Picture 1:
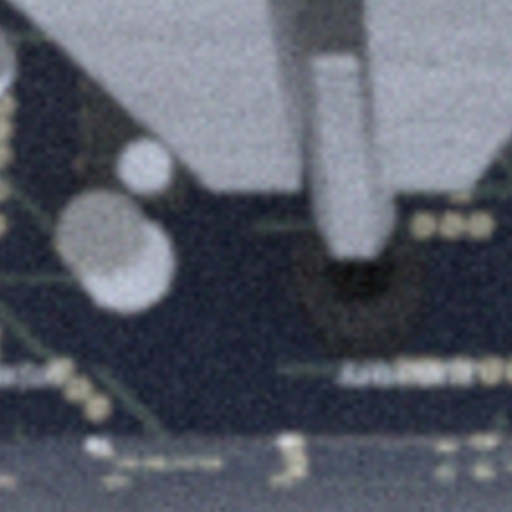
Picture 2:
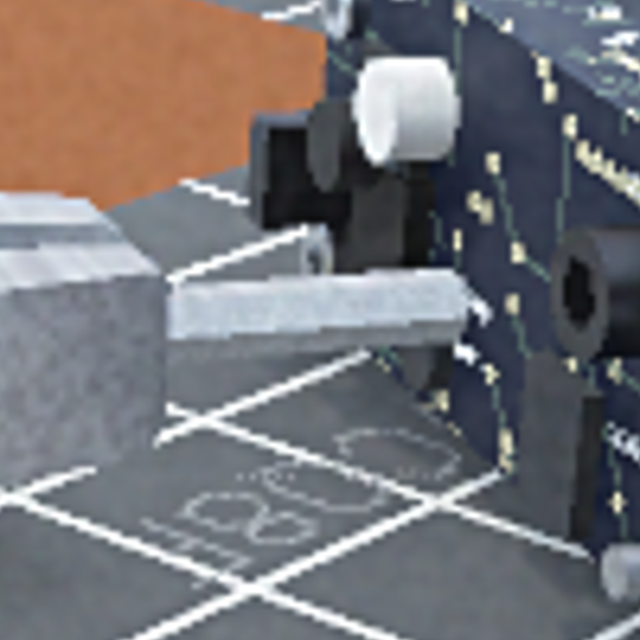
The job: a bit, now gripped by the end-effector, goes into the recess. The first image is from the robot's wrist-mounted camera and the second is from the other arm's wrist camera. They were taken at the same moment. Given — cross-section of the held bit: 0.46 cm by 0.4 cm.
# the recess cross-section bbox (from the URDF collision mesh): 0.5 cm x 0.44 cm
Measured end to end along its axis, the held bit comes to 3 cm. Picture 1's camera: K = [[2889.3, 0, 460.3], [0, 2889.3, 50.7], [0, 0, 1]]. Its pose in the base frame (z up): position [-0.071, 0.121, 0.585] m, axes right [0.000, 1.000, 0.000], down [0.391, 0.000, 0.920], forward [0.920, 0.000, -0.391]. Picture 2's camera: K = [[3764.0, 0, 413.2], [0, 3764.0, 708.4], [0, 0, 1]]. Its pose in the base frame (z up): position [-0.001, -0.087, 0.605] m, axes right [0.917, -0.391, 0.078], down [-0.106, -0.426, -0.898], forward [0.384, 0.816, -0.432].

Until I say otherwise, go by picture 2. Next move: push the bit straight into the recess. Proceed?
Yes. It's lined up and straight, so guide it straight in.
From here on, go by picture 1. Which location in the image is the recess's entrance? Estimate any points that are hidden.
(360, 271)
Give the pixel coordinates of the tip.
(355, 225)
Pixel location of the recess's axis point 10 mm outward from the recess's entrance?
(354, 218)
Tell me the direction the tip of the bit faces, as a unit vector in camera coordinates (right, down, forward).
[0.00, 0.39, 0.92]
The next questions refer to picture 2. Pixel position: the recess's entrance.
(578, 294)
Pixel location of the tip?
(457, 304)
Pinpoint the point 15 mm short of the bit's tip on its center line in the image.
(233, 320)
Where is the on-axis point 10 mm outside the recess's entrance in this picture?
(434, 305)
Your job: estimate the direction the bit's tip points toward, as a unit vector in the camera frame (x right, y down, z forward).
[0.92, -0.11, 0.38]
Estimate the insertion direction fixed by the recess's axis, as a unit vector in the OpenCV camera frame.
[0.92, -0.11, 0.38]
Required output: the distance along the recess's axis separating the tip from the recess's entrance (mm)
8.4 mm
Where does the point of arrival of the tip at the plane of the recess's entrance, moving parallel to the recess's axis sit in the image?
(578, 295)
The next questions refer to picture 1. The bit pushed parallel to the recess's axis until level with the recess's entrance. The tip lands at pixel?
(360, 270)
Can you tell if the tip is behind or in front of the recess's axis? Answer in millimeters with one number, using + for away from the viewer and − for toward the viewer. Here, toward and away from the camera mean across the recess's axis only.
0.1
